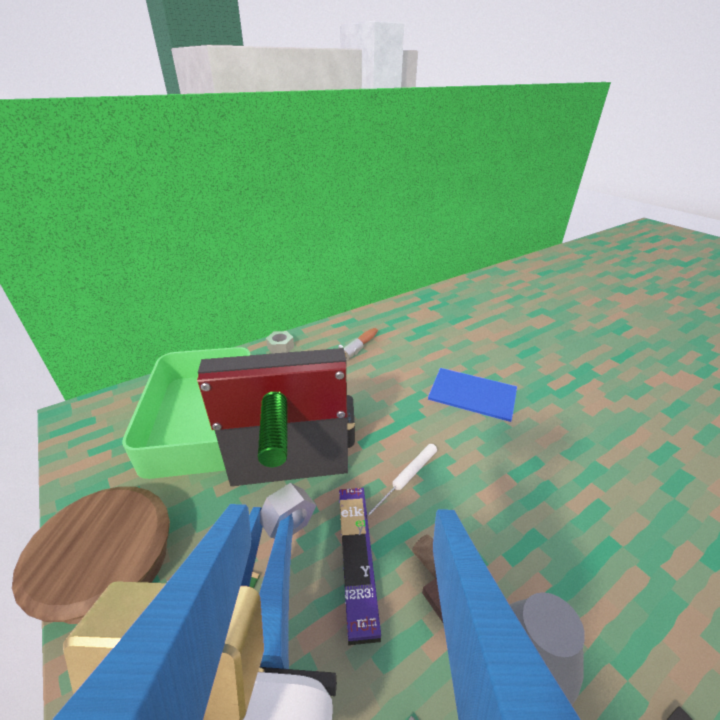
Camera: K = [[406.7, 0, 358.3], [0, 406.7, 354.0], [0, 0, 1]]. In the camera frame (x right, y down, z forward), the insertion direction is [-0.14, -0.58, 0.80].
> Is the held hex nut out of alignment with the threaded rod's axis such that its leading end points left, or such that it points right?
Left
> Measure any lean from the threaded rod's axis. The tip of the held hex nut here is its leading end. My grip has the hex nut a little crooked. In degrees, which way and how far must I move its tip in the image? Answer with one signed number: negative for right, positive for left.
-31.2°
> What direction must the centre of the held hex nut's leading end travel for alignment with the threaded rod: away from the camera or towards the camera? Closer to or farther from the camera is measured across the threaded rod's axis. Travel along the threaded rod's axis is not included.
Towards
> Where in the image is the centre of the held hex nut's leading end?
[280, 503]
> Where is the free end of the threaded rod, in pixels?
[272, 458]
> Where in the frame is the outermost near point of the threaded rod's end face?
[272, 449]
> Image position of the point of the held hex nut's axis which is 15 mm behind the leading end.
[292, 518]
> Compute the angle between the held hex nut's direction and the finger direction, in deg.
42.9°
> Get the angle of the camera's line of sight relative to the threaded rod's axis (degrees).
49.4°
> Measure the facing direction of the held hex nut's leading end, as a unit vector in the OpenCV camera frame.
[-0.63, -0.49, 0.60]
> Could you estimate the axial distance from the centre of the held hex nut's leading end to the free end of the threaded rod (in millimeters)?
9.5 mm
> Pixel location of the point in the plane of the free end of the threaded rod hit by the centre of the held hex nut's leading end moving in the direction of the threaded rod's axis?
[281, 491]
